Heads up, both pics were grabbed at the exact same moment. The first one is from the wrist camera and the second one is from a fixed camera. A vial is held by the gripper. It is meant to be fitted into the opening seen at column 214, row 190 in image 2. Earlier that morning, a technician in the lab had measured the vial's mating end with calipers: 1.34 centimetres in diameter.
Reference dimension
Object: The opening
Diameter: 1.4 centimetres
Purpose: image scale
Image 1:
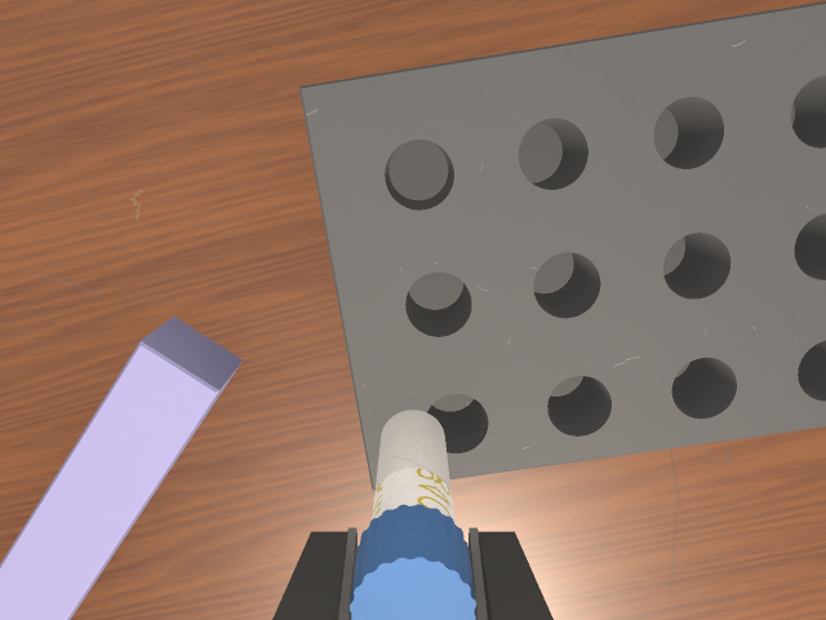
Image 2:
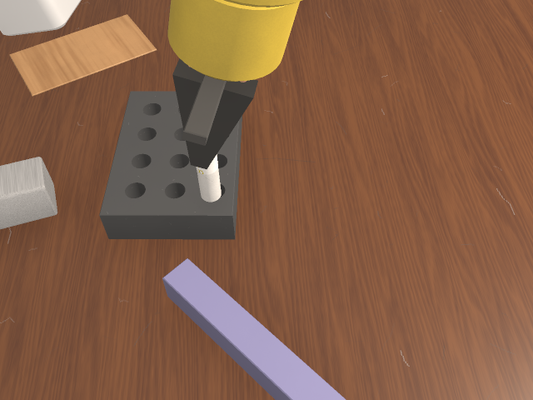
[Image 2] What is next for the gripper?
Move the vial 3 mm right and 9 mm farther from the camera. Then guide it straight in.
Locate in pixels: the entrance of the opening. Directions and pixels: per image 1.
[456, 424]
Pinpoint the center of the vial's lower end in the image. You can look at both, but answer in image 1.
[412, 438]
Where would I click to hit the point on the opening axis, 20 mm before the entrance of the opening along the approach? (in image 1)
[462, 464]
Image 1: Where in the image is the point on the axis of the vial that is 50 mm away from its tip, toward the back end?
[412, 584]
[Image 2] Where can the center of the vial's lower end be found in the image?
[211, 194]
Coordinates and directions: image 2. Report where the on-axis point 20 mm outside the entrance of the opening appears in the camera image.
[212, 170]
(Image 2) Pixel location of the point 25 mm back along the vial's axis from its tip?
[207, 169]
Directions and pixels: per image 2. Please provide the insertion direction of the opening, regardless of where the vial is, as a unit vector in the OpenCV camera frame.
[0.01, 0.63, 0.78]
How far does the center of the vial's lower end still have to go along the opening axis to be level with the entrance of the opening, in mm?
7 mm
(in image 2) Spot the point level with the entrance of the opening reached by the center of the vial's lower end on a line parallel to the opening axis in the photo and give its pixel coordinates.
[212, 201]
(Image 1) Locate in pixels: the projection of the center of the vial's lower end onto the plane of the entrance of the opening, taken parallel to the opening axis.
[412, 425]
